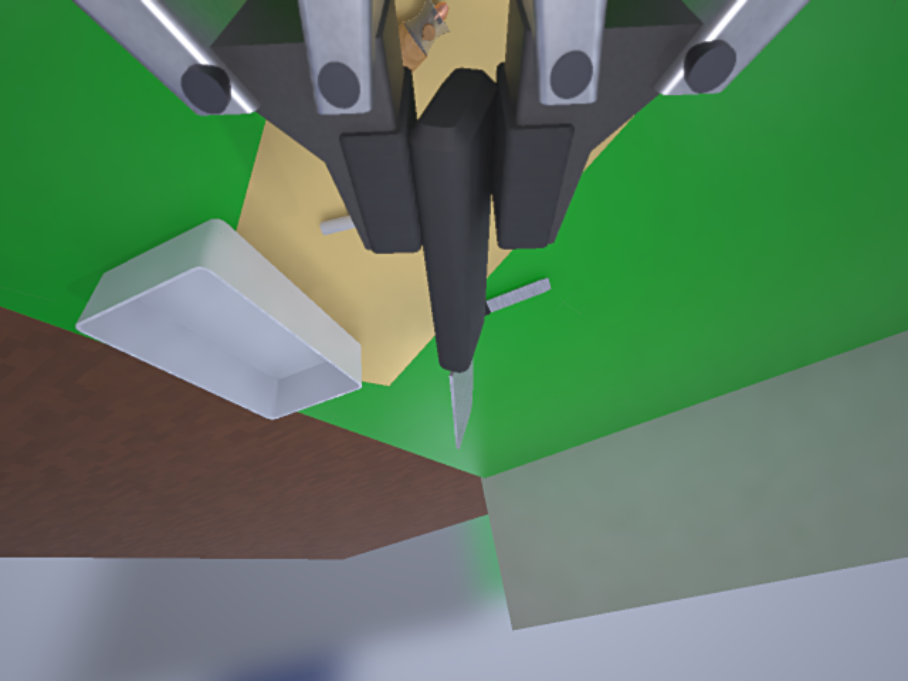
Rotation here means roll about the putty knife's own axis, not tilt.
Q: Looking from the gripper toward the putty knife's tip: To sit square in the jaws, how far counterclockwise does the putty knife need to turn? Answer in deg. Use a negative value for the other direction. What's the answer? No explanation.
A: 18

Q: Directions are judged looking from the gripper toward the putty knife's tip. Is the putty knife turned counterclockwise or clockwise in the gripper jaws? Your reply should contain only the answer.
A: Clockwise

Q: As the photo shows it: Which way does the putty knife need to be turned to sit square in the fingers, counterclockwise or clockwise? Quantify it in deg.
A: 18 degrees counterclockwise
